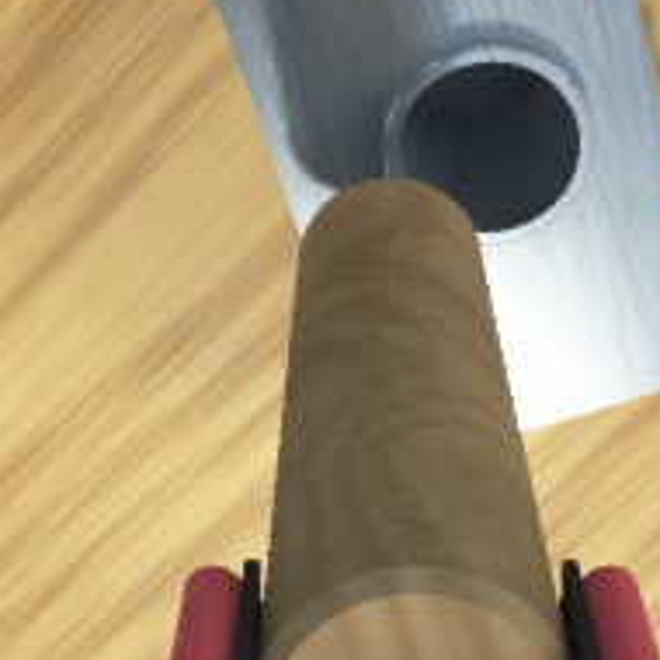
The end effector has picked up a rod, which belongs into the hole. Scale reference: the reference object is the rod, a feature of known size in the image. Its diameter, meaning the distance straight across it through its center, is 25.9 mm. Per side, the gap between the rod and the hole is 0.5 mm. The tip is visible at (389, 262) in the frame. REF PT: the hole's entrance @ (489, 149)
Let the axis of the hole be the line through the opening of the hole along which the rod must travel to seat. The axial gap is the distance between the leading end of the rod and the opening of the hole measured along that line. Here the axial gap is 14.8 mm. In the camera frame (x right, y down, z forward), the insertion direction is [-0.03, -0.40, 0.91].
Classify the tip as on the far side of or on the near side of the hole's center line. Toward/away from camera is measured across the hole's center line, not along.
Far side
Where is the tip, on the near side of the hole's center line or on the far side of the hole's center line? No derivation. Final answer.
Far side
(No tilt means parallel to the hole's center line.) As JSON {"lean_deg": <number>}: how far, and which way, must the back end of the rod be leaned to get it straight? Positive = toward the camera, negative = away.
{"lean_deg": -5.6}
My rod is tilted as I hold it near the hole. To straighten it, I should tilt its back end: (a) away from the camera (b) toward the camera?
a
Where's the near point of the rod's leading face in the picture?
(373, 186)
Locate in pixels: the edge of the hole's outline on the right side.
(579, 130)
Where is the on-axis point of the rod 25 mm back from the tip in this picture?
(393, 326)
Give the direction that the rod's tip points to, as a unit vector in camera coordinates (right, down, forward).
[0.00, -0.32, 0.95]
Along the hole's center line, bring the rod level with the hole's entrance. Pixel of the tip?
(384, 220)
